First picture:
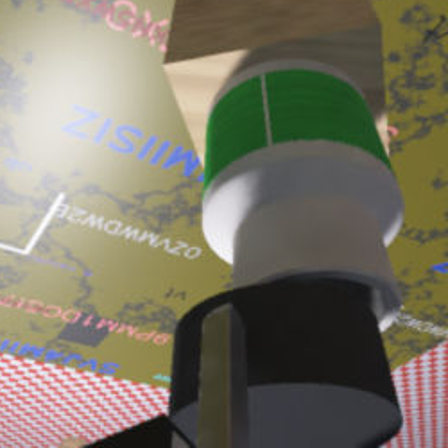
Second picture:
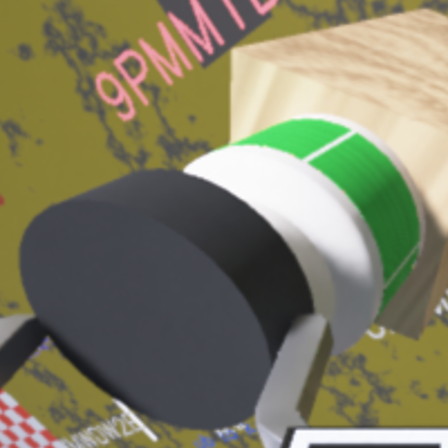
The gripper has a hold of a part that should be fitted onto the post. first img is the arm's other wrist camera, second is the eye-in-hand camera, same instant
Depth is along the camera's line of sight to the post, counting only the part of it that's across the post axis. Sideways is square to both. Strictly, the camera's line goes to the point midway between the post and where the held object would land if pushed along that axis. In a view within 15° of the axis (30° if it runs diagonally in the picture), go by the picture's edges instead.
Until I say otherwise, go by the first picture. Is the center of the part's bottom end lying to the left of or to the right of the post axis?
Left
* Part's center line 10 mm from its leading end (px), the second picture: (160, 320)
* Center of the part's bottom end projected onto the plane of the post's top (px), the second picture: (216, 278)
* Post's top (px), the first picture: (317, 314)
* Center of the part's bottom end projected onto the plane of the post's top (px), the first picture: (274, 318)
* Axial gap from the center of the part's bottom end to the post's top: 3 mm
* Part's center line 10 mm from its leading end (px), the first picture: (282, 409)
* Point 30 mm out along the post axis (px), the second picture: (56, 443)
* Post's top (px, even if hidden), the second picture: (212, 315)
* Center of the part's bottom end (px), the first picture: (275, 335)
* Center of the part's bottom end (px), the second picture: (206, 286)

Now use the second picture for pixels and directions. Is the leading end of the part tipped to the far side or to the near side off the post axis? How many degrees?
0°
